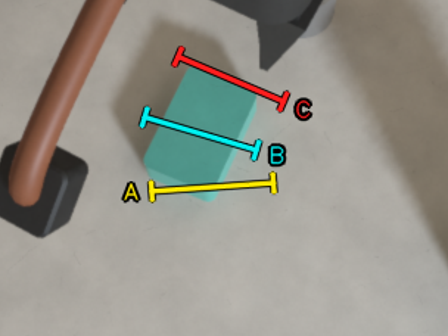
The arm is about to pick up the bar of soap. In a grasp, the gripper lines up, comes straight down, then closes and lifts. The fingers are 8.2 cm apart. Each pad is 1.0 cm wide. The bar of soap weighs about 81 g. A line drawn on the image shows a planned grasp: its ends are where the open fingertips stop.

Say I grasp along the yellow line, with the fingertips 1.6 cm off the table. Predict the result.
It slips out as the fingers close.
